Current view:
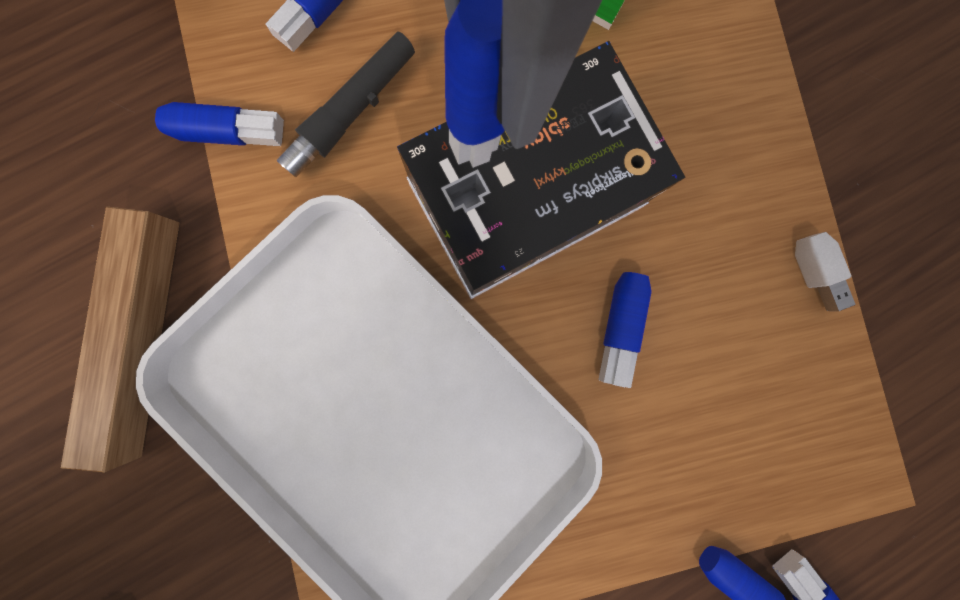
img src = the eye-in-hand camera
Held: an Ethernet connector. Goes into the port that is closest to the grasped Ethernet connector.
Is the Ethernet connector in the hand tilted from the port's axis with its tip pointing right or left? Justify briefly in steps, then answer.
Tip at [473, 146]
30 mm back along its center line: [482, 79]
If it were straight, that would be at [477, 81]
The difference has a component of 5.1 px right
At about 4.98 px/mm, that's 5.1 / 4.98 = 1.0 mm
Its rear end leans asin(1.0 / 30) = 2° that way, so its tip points left
=> Left
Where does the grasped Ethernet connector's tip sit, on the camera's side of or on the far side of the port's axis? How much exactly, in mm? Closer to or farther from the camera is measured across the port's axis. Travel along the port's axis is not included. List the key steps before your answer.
Tip at [473, 146], port at [465, 190]
Gap along the axis ≈ 25.9 mm
Pushed straight in, it lands at [471, 180]
Its miss has a component of 10.6 px away from the camera
Scale that way ≈ 2.9 px/mm
Offset = 10.6 / 2.9 = 3.7 mm
=> 3.7 mm to the far side
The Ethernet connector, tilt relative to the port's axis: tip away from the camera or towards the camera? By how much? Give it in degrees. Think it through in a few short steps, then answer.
If it were straight, the Ethernet connector would be seen about 24° from end-on
It's seen about 25° from end-on
Its rear end leans 25 - 24 = 1° away from the camera, so its tip points towards the camera
=> 1° towards
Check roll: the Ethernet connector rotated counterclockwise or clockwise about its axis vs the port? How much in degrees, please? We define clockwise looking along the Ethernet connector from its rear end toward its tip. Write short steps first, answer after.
Across its tip, its midline runs from [453, 154] to [492, 139]
Matched to the port, that would run from [454, 155] to [491, 137]
So it's rolled about 5° clockwise
=> 5° clockwise
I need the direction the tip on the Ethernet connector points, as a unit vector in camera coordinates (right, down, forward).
[-0.08, 0.07, 0.99]
